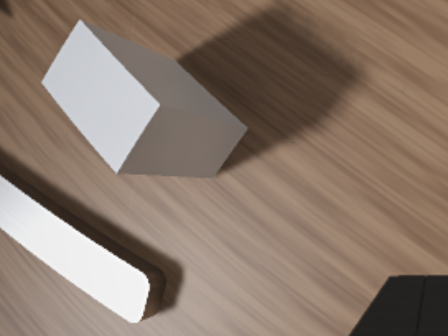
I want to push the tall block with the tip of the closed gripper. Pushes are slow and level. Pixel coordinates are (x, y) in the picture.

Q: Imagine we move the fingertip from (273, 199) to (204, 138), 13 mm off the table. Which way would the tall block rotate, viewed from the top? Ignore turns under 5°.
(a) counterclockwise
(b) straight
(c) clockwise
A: b
